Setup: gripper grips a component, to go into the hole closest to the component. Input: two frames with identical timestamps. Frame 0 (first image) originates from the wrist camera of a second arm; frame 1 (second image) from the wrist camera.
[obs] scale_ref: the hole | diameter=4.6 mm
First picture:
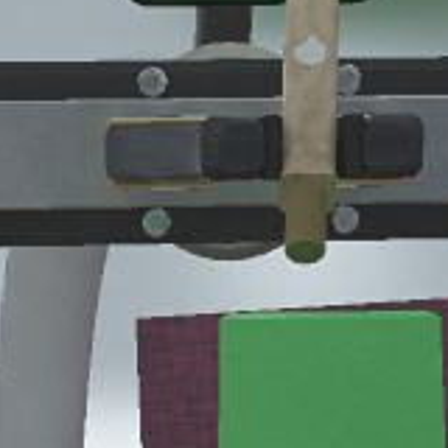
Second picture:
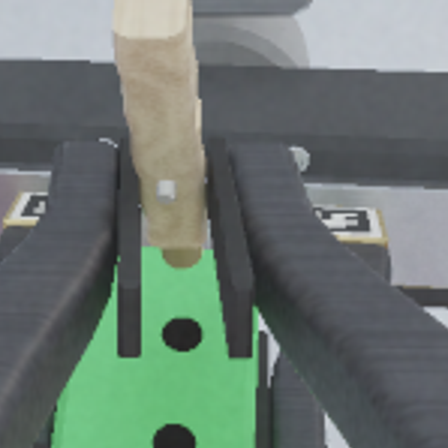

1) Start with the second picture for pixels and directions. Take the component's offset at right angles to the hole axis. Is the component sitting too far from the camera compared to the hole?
Yes
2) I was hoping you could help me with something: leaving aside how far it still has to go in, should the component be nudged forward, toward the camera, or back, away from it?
forward
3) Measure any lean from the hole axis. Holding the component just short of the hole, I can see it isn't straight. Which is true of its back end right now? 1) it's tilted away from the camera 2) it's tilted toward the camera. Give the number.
2
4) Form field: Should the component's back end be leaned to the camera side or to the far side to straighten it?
The back end should be leaned 9° to the far side.
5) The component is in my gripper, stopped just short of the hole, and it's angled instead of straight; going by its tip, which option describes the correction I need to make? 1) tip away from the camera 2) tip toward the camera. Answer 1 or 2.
2
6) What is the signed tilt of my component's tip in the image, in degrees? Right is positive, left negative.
3°
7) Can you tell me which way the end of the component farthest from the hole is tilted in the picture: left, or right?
Left
